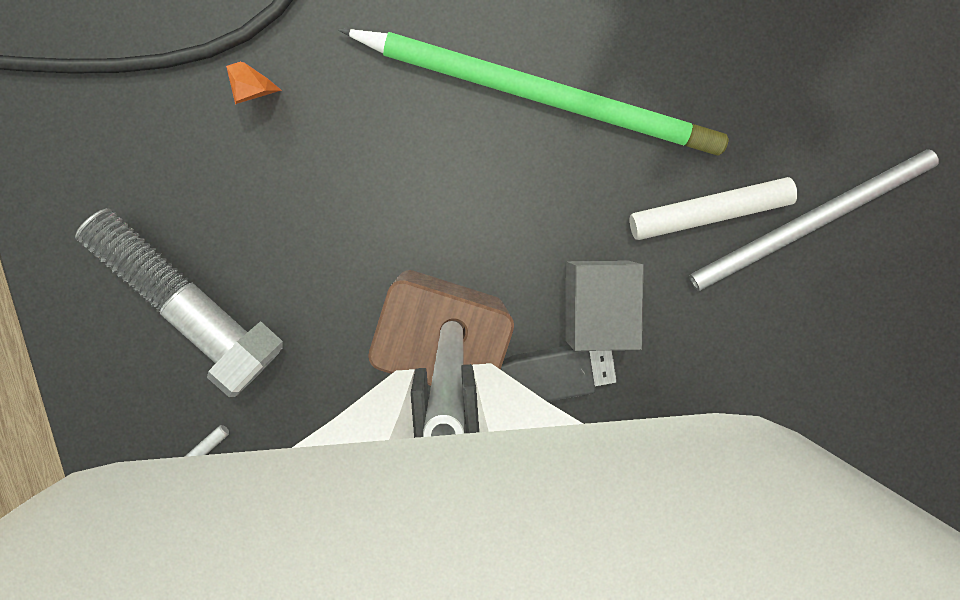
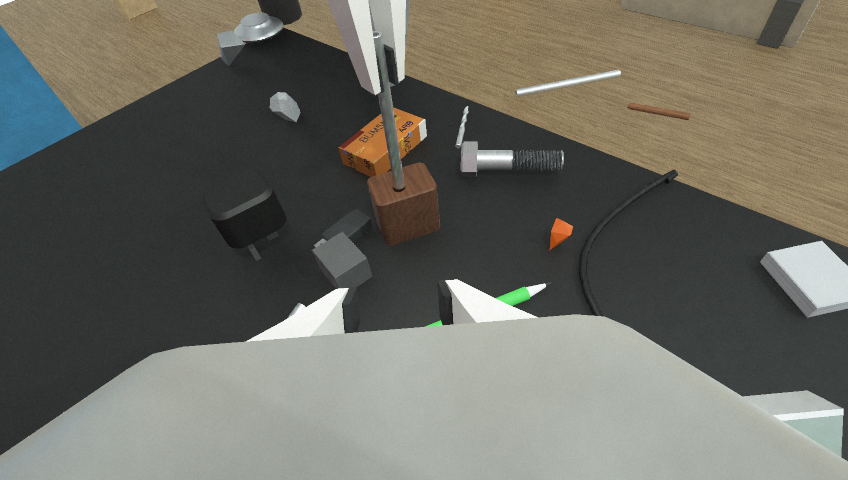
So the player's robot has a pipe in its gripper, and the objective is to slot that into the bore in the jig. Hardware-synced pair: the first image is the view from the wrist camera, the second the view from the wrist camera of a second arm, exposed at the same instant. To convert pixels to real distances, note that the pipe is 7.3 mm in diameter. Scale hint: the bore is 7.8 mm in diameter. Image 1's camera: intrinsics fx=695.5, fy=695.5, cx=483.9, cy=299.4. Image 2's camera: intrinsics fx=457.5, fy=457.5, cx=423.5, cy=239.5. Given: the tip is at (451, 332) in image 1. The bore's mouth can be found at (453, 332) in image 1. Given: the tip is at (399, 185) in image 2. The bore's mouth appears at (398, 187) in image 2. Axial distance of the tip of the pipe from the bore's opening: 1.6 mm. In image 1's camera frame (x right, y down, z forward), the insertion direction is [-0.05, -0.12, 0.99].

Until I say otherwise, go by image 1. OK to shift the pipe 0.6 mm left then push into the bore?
Not yet. That move goes the wrong way. Shift the pipe 0.6 mm right. Then slide it straight in.
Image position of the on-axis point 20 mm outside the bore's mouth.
(454, 344)
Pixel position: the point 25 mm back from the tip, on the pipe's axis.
(450, 347)
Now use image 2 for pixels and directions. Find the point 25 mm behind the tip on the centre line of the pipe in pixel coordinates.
(394, 155)
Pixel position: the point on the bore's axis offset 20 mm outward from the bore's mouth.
(394, 164)
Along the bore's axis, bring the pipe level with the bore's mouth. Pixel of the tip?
(399, 187)
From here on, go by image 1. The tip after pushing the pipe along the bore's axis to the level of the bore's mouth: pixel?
(451, 331)
